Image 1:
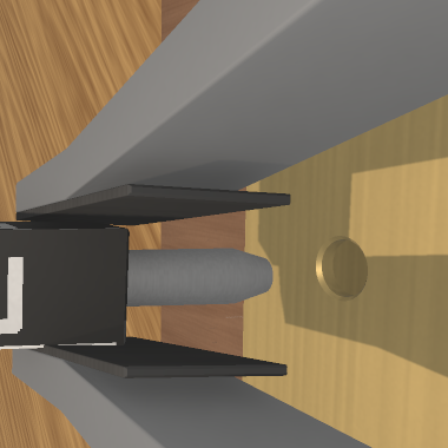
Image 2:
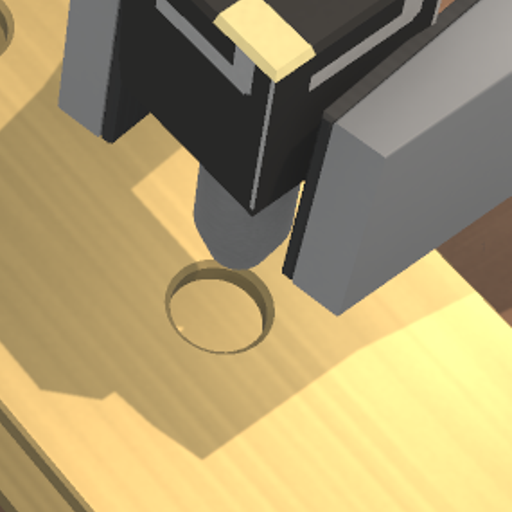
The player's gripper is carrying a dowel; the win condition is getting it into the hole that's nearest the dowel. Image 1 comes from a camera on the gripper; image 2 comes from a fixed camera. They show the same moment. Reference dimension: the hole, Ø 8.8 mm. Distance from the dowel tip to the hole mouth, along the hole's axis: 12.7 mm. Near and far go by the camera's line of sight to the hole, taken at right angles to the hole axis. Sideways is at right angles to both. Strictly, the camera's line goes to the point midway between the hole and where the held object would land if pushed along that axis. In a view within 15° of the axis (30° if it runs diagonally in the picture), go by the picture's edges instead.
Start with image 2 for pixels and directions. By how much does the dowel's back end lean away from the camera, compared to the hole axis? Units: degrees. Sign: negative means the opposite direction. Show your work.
Tip at (238, 243)
30 mm back along its center line: (270, 52)
If it were straight, that would be at (315, 40)
The difference has a component of 23.4 px toward the camera
At about 10.7 px/mm, that's 23.4 / 10.7 = 2.2 mm
Its back end leans asin(2.2 / 30) = 4° that way, so its tip points away from the camera
So: -4
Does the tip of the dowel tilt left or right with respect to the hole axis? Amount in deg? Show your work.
Tip at (238, 243)
30 mm back along its center line: (270, 52)
If it were straight, that would be at (315, 40)
The difference has a component of 38.1 px left
At about 13.51 px/mm, that's 38.1 / 13.51 = 2.8 mm
Its back end leans asin(2.8 / 30) = 5° that way, so its tip points right
So: Right, 5 deg
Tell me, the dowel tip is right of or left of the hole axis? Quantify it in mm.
Left, 0.4 mm
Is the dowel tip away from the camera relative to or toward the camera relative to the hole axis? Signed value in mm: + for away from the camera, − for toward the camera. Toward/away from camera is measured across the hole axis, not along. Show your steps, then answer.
Image 2: tip at (238, 243), hole at (219, 306)
Image 1: tip at (262, 275), hole at (340, 268)
Let g be the gap along the axis, d the offset away from image 2's camera, and s the offset to the right in image 2
s ≈ -0.4 mm
In image 2 it looks 5.7 mm out along the axis: 0.52 g + 0.85 d = 5.7
In image 1 it looks 10.1 mm out along the axis: 0.73 g - 0.64 d - 0.24 s = 10.1
Solving: g = 12.7 mm, d = -1.1 mm
So: -1.1
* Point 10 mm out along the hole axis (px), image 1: (283, 273)
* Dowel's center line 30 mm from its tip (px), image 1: (67, 279)
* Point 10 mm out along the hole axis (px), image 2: (240, 250)
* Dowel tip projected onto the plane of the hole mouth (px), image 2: (211, 314)
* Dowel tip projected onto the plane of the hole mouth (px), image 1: (334, 268)
